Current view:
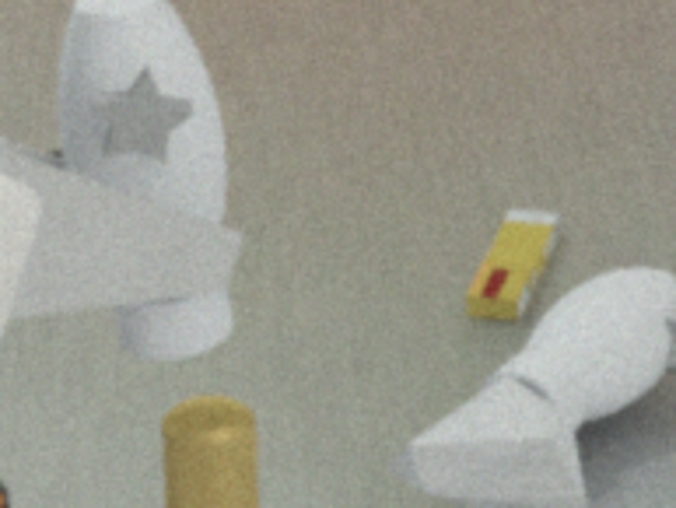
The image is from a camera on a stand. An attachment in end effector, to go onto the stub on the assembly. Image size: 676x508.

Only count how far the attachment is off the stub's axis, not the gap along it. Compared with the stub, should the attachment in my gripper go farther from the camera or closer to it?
It should go closer to the camera.

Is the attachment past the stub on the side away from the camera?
Yes

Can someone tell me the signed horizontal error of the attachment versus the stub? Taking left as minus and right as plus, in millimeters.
-6.5 mm

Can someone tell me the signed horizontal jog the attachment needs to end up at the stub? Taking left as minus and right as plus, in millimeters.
+6.5 mm

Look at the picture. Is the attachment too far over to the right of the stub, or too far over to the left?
left

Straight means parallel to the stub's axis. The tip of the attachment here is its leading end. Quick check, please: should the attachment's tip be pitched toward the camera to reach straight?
Yes

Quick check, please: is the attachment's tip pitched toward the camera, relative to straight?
No

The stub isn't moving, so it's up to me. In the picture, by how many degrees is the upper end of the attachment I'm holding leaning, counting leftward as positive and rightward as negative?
6°

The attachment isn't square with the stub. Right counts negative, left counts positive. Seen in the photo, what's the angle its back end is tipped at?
6°

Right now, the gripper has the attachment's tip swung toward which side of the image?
Right
